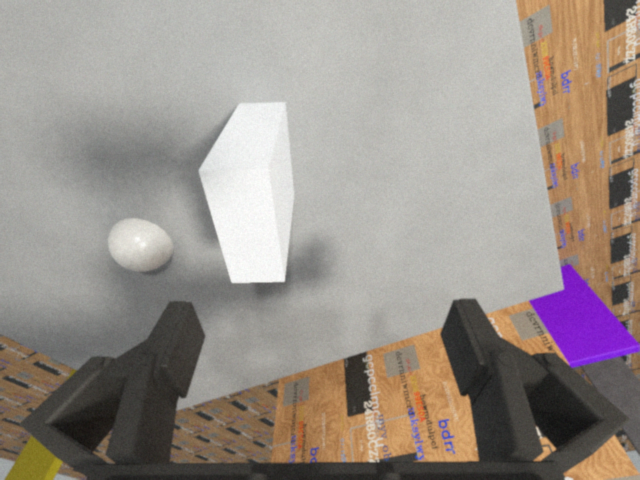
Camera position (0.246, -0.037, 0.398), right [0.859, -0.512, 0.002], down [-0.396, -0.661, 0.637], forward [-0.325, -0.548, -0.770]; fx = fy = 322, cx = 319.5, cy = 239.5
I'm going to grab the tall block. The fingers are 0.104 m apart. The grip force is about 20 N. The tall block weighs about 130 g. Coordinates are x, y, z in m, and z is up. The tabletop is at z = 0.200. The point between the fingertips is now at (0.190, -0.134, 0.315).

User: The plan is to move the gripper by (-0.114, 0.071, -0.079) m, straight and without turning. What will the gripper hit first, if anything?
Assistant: The tall block

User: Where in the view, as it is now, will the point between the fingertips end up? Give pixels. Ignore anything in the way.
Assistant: (99, 208)

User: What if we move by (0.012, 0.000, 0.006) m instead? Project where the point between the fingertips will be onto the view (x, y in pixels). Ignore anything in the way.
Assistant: (347, 320)

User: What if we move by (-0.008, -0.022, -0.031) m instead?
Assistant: (330, 296)
